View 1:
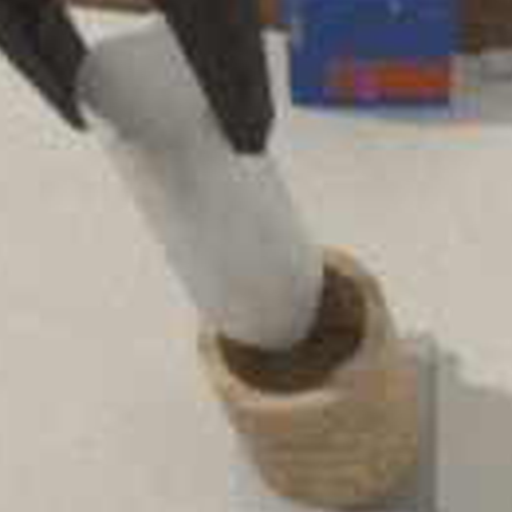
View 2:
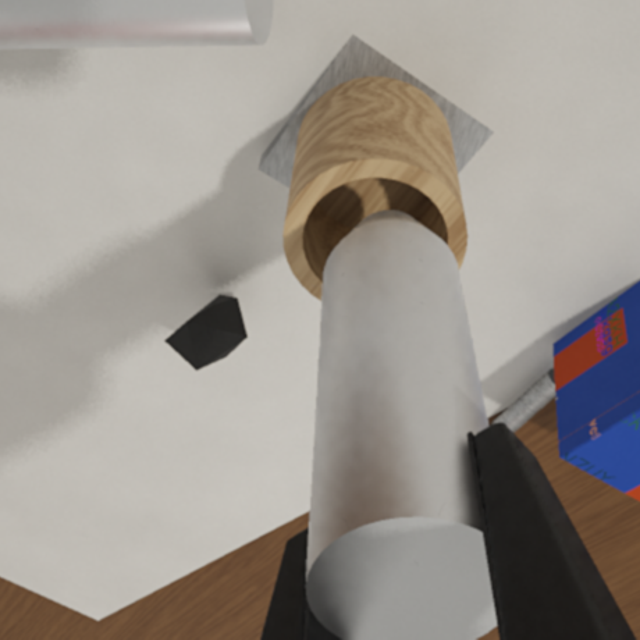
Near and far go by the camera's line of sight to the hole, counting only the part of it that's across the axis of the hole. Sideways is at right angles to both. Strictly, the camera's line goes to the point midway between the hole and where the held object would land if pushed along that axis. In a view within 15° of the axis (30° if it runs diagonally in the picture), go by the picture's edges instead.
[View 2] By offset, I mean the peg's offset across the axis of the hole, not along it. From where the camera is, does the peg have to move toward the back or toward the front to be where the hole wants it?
back
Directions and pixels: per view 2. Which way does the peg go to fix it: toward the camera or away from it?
Away from the camera, 1.2 mm.
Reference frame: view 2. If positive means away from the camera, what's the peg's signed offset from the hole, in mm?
-1.2 mm
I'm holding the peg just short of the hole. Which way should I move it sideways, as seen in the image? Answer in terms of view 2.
Left.
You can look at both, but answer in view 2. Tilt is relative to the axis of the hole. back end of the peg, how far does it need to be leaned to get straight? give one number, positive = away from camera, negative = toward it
+2°
